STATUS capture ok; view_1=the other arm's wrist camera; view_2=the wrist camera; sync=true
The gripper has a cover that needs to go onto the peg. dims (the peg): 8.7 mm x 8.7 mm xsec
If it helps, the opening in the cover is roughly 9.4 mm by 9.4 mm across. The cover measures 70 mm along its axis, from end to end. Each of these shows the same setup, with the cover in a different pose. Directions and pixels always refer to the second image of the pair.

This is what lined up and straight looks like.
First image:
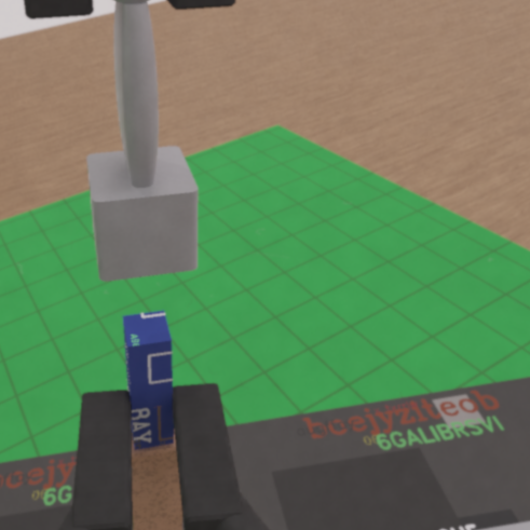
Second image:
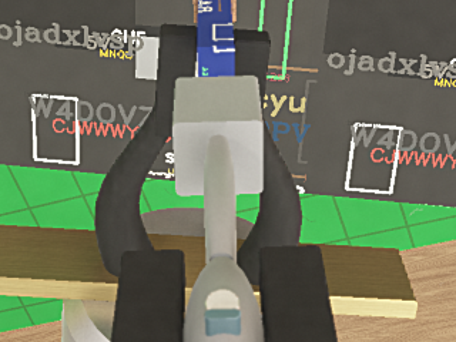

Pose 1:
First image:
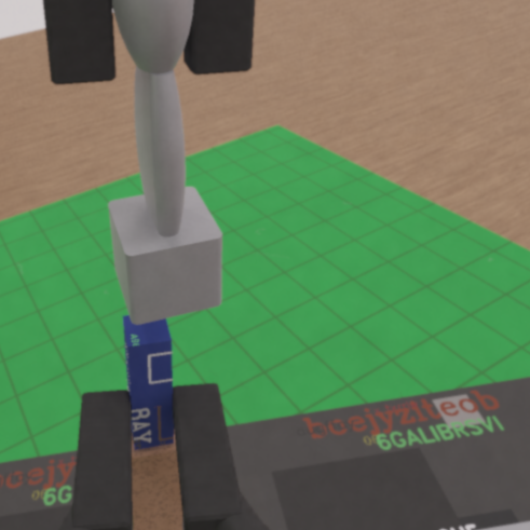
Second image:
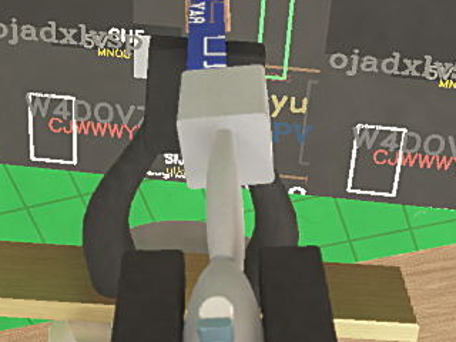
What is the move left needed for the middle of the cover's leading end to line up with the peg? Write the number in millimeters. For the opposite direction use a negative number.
4
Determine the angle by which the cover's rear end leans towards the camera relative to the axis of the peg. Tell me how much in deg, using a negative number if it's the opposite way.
-2
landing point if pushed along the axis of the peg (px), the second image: [226, 75]

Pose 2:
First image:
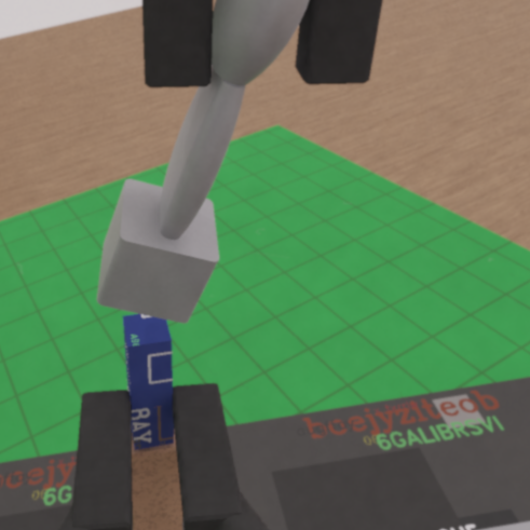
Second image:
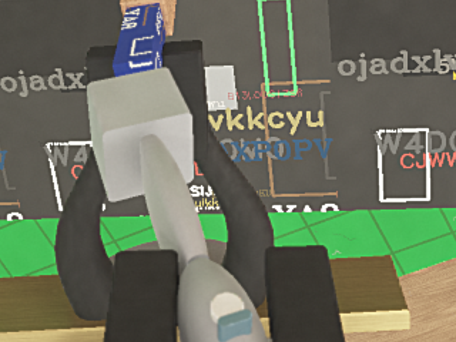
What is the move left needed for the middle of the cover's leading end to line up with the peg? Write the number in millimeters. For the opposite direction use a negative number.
0
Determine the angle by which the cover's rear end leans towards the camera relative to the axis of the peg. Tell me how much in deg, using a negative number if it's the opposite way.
-2
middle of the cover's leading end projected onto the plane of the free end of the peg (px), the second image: [135, 78]
